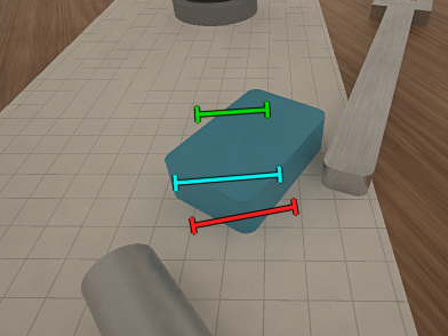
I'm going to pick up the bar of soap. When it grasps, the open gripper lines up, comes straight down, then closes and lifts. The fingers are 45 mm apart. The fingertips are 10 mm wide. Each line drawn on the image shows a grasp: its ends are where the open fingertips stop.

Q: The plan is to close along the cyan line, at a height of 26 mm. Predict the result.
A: The fingers miss it, and close on air.
